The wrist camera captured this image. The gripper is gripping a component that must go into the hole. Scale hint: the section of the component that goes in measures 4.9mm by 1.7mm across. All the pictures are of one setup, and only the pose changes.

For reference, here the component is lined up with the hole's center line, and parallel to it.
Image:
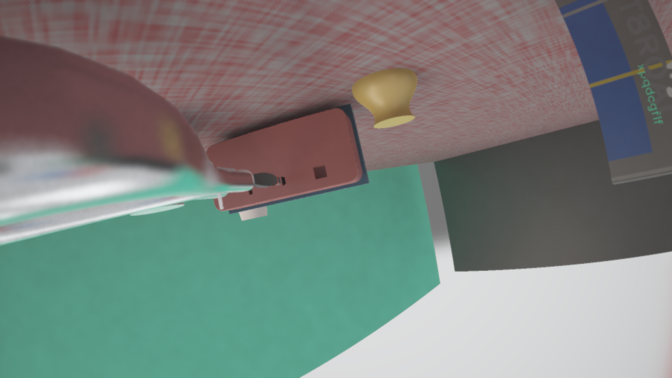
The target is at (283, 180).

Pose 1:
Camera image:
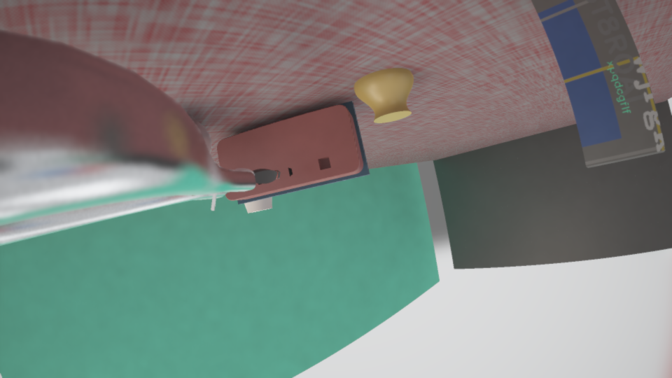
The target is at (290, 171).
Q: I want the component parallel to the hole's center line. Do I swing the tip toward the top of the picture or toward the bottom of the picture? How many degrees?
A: Down, 3 degrees
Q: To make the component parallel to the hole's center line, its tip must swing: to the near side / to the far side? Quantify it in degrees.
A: Near side, 1 degree

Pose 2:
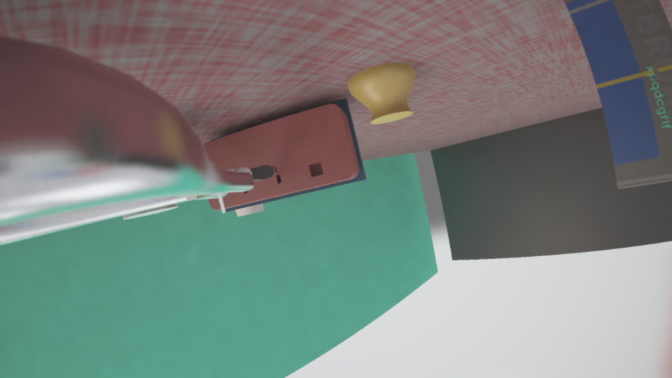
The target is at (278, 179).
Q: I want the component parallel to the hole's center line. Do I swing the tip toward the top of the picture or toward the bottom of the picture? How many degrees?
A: Down, 4 degrees
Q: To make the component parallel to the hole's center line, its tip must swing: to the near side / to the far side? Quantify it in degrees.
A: Near side, 1 degree

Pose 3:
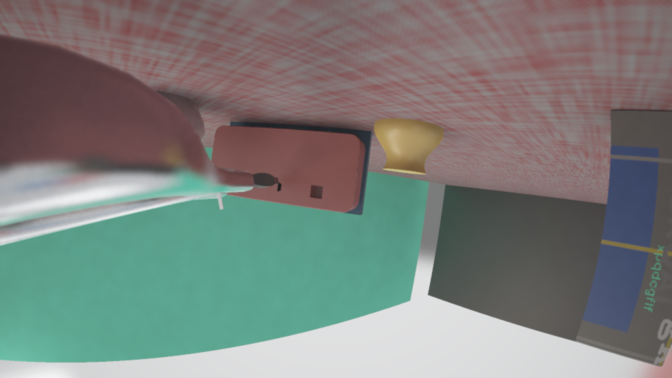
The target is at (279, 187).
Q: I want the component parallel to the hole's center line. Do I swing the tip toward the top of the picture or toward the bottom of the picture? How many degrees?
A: 0 degrees
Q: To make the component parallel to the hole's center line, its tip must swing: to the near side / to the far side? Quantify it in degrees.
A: Near side, 3 degrees

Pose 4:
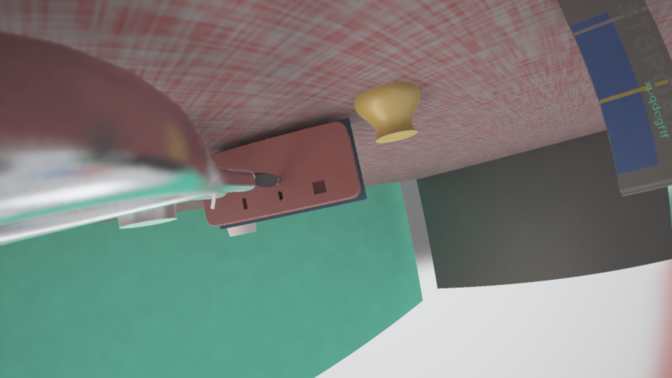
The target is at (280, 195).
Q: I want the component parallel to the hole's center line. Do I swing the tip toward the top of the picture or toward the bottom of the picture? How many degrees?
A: Down, 4 degrees
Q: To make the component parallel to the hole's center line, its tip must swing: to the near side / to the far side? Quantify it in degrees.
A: Far side, 3 degrees

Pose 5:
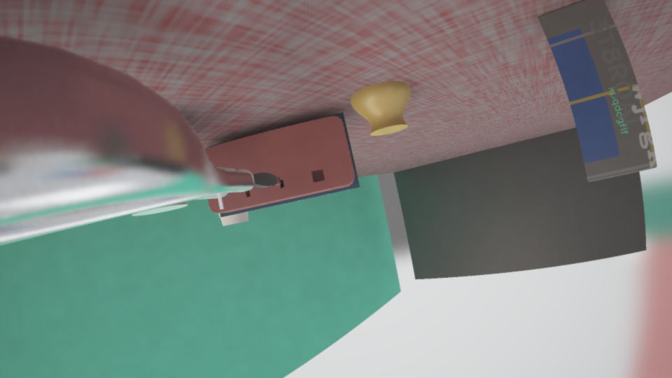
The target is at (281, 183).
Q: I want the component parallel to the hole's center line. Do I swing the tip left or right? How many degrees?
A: Left, 8 degrees
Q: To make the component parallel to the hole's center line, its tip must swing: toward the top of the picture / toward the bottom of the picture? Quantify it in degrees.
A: Down, 2 degrees
